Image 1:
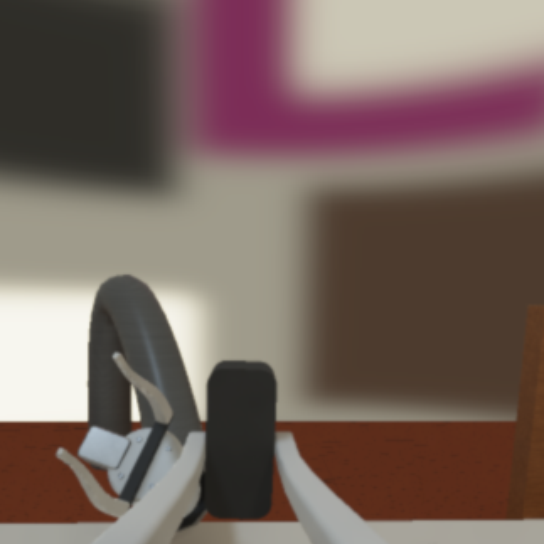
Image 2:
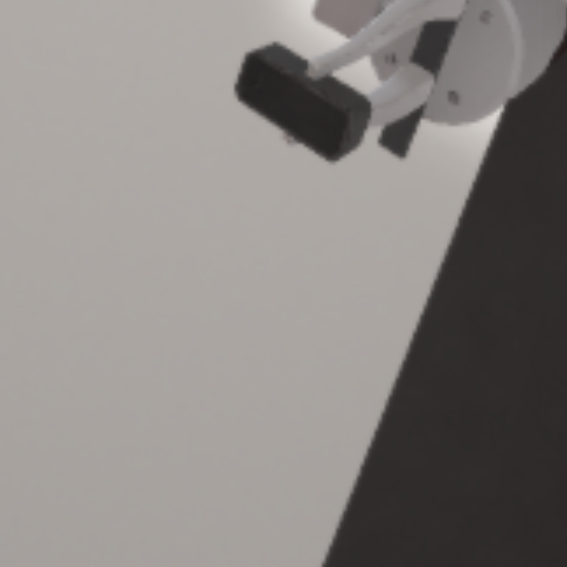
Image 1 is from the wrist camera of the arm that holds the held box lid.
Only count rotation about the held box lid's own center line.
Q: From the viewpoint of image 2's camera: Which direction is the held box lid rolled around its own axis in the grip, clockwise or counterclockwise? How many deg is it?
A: counterclockwise, 1.6°
